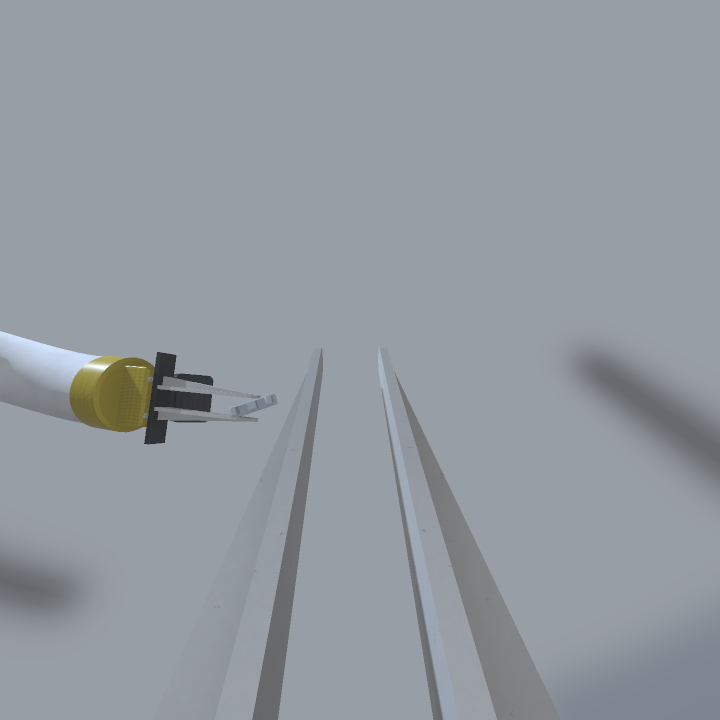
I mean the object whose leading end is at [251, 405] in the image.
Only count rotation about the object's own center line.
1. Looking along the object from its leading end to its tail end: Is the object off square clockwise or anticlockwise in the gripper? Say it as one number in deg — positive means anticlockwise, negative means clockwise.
23
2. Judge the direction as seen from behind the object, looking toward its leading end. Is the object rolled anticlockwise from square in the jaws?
no
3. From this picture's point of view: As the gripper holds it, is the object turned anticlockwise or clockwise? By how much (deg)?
23° anticlockwise
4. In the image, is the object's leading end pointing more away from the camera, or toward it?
toward
